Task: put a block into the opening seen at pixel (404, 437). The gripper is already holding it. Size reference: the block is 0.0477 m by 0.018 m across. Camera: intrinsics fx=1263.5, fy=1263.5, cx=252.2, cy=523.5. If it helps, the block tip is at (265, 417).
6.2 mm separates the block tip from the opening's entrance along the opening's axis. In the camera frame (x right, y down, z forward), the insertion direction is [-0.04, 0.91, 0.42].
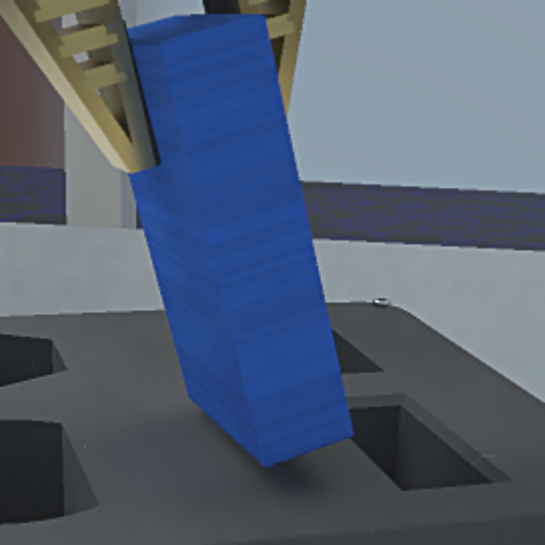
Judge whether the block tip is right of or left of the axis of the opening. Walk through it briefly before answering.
Tip at (265, 417), opening at (404, 437)
Gap along the axis ≈ 6.2 mm
Pushed straight in, it lands at (264, 446)
Its miss has a component of 138.9 px left
Scale that way ≈ 4.89 px/mm
Offset = 138.9 / 4.89 = 28.4 mm
Answer: Left

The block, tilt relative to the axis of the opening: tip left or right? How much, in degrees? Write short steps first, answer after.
Tip at (265, 417)
50 mm back along its center line: (205, 169)
If it were straight, that would be at (277, 160)
The difference has a component of 70.5 px left
At about 5.44 px/mm, that's 70.5 / 5.44 = 13.0 mm
Its rear end leans asin(13.0 / 50) = 15° that way, so its tip points right
Answer: 15° right

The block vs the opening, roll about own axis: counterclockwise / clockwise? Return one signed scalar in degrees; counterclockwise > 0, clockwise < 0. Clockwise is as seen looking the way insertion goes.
3

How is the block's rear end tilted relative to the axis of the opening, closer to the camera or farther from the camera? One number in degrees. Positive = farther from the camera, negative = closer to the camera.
-3

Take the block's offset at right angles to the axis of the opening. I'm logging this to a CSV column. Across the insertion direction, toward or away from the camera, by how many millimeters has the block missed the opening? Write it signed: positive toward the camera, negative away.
10.6

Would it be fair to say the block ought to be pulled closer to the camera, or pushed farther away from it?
pushed
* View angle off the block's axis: 69°
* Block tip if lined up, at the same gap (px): (407, 409)
